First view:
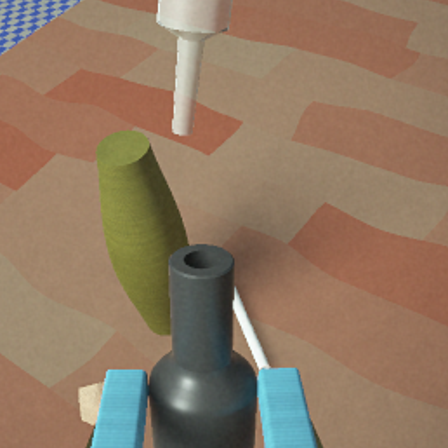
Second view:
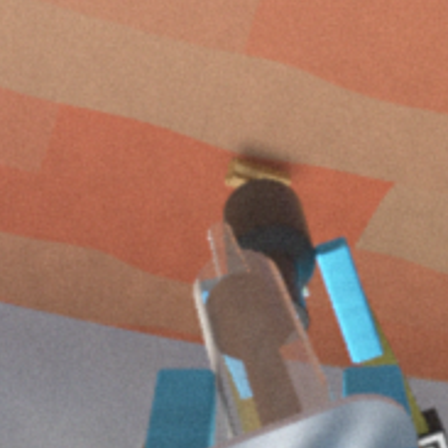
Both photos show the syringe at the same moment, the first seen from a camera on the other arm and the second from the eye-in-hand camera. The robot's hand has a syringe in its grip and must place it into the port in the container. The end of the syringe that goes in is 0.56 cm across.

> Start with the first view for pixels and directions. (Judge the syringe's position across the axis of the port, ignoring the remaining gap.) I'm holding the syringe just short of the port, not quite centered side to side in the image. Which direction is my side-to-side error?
Leftward.
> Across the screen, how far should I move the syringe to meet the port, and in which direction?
3.5 mm to the right
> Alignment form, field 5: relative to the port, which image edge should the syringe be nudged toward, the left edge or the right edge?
Right edge
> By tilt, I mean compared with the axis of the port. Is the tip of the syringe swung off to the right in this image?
No.
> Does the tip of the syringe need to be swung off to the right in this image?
Yes.
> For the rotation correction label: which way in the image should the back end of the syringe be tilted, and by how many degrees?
Left, 6°
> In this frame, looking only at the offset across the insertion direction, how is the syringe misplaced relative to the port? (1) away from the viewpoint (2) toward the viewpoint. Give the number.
1
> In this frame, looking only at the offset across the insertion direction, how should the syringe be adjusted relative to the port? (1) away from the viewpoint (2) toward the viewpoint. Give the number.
2
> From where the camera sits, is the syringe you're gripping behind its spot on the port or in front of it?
Behind
